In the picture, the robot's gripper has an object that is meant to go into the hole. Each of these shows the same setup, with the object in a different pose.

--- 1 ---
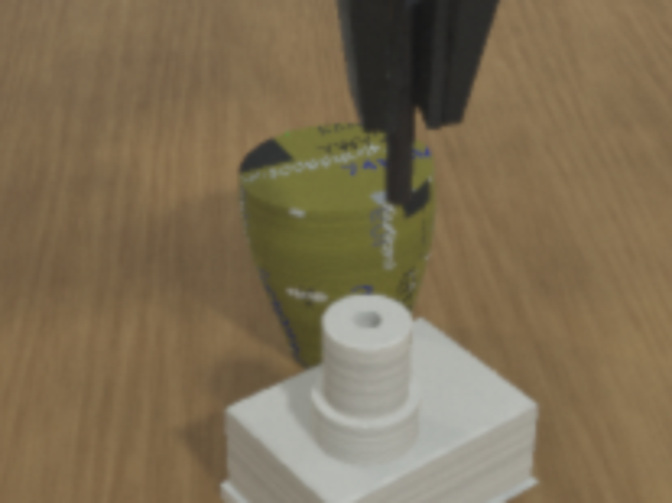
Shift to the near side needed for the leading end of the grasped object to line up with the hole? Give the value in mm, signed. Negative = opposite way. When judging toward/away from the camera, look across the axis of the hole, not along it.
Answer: -6

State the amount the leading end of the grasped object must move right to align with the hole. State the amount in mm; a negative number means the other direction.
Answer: -5

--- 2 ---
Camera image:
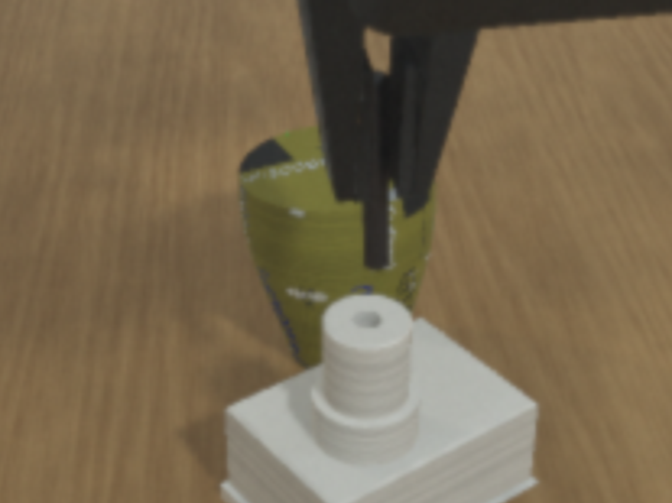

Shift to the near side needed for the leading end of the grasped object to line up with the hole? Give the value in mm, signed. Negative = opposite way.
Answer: -1

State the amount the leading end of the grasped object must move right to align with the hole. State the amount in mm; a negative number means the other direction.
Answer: -1

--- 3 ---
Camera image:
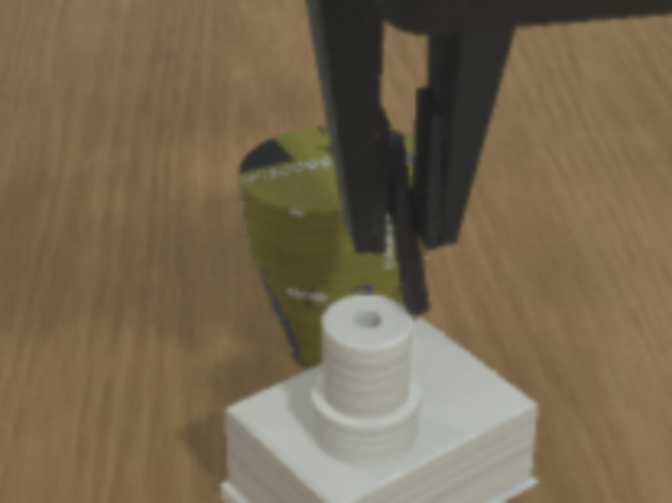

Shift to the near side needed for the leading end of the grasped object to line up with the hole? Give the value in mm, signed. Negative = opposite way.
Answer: 3

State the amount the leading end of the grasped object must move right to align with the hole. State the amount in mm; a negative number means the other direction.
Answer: -9

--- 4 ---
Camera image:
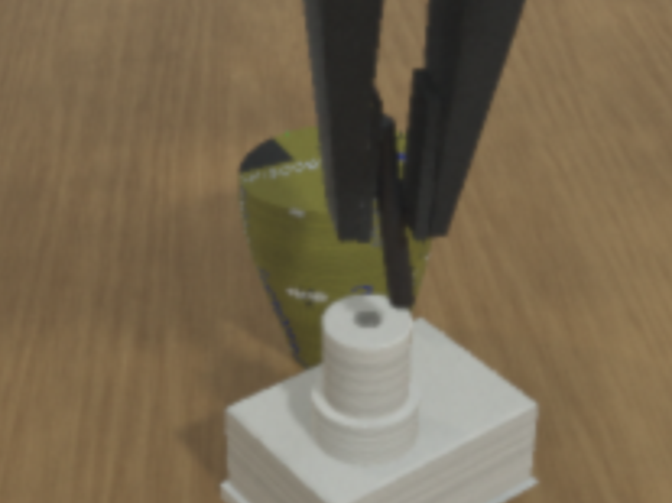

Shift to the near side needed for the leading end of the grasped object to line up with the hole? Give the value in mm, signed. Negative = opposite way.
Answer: -7

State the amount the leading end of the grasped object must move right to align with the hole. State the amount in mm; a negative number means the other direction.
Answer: -6

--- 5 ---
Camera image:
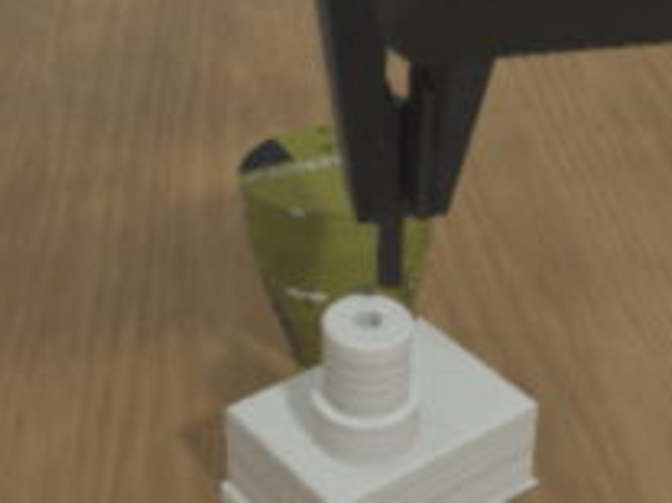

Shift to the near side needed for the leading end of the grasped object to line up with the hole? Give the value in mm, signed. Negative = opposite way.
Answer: 2

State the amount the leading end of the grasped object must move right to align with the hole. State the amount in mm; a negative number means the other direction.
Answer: -4

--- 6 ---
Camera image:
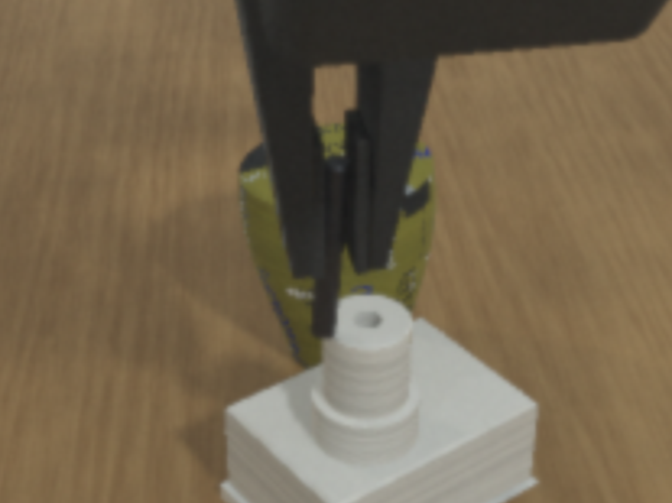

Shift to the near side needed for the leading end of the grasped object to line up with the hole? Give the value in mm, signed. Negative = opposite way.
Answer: -4

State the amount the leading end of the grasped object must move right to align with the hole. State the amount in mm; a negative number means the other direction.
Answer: 8

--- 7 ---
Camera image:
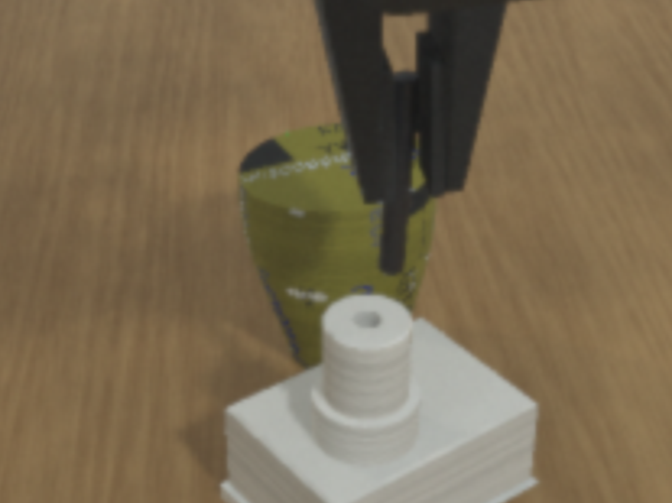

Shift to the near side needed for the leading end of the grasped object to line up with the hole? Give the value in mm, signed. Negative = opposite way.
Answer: -1

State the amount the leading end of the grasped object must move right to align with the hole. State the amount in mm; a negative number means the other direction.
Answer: -4

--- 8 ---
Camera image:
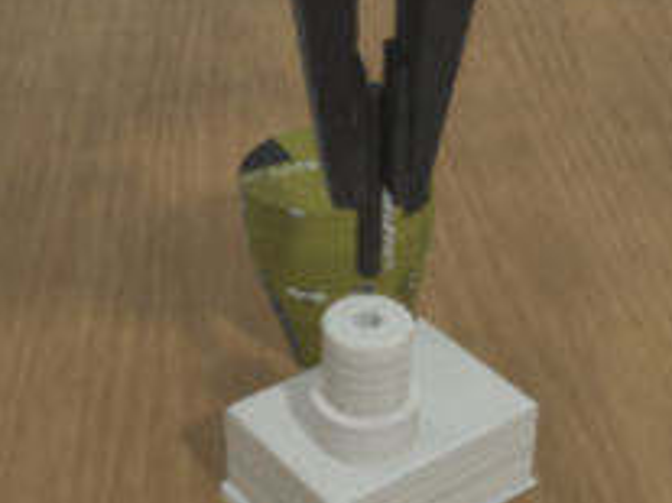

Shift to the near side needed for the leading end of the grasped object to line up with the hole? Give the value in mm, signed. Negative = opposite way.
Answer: 0

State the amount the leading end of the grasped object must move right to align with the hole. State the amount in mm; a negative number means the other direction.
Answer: 0
